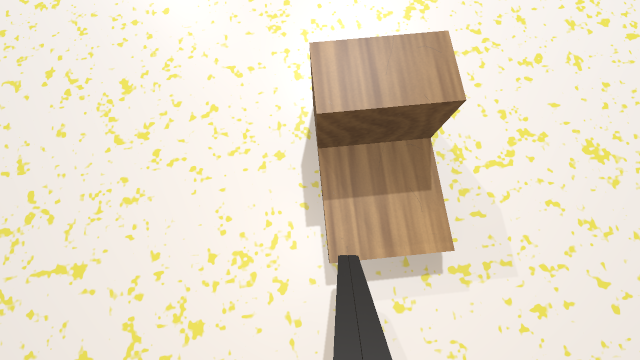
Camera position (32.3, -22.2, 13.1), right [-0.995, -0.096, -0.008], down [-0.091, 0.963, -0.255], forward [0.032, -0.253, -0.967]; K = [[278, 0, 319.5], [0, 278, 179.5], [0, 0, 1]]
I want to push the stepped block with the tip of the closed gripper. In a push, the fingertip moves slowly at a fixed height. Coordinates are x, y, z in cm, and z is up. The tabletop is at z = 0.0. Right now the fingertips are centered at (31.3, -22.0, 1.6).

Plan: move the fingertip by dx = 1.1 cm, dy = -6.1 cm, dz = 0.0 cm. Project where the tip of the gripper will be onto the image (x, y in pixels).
(332, 120)

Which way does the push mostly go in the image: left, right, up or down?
up

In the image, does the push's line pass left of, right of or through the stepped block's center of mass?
Left of it

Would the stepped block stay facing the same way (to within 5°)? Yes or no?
No

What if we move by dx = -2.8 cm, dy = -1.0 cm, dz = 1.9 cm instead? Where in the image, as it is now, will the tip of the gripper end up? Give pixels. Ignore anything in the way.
(436, 241)
